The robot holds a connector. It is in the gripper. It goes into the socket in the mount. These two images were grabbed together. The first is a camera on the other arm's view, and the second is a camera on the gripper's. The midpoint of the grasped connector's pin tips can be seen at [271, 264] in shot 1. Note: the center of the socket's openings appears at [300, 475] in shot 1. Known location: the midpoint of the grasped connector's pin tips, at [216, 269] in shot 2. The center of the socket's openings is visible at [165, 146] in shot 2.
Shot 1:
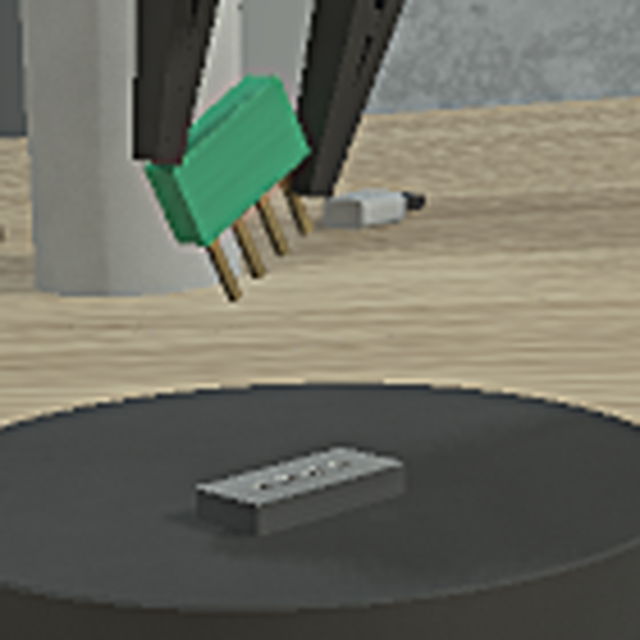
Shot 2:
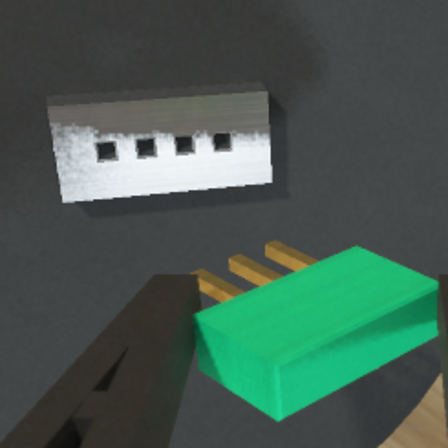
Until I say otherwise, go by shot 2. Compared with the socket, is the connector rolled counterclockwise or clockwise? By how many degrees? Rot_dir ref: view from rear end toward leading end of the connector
Counterclockwise, 1°
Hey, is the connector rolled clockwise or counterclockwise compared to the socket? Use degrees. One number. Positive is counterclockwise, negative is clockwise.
1
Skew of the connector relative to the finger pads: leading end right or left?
Left
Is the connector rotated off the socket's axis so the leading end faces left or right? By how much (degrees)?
Left, 27°
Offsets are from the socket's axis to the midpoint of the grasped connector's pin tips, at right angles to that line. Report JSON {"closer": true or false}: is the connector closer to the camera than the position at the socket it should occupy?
{"closer": false}
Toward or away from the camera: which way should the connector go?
Toward the camera
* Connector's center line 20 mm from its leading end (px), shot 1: [220, 143]
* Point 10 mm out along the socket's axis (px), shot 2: [174, 173]
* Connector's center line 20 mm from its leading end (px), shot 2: [339, 335]
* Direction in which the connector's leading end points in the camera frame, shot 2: [-0.70, -0.37, 0.61]
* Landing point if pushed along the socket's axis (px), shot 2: [181, 172]
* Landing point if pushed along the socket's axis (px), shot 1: [274, 473]
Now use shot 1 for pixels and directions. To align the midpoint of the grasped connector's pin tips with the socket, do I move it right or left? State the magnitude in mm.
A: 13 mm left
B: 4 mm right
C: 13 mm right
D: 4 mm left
B
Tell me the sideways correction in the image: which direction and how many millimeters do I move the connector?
Right, 4 mm
